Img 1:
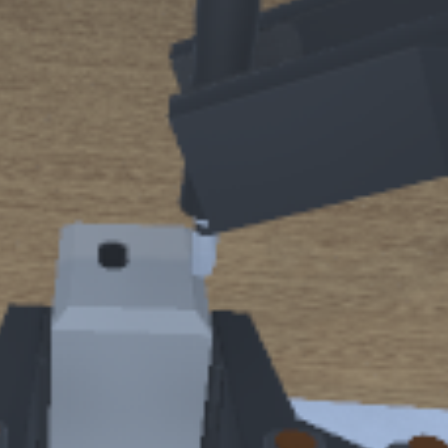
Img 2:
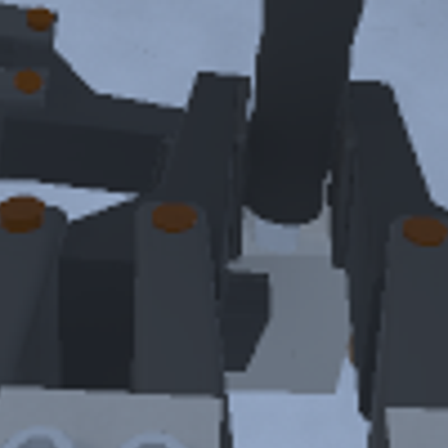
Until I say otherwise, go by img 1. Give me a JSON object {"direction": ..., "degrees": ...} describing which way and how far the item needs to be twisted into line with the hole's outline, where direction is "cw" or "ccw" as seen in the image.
{"direction": "ccw", "degrees": 14}
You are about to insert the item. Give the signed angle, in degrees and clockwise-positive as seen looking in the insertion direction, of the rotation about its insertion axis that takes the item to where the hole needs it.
-14°
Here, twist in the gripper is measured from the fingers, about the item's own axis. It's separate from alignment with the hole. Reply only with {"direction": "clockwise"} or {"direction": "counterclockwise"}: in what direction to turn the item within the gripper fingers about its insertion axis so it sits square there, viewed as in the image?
{"direction": "counterclockwise"}
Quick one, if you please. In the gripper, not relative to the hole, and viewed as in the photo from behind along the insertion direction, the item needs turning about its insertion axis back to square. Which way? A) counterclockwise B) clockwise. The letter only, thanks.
A
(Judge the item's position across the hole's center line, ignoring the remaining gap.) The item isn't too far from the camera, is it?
No, it isn't.
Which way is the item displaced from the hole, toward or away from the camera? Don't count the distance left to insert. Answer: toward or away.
toward
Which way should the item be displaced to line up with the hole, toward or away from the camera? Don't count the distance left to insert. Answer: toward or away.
away
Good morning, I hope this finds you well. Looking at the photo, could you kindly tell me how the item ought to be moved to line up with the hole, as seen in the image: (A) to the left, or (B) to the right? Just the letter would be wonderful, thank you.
A
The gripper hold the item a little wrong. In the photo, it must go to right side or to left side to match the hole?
Left side
